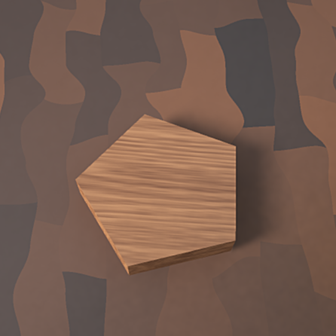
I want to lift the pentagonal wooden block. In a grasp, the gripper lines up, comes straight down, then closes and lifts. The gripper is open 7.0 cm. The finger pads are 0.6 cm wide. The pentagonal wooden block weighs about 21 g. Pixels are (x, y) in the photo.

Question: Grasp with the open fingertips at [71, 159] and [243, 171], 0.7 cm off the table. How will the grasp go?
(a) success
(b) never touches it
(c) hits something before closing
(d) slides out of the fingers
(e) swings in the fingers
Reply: a
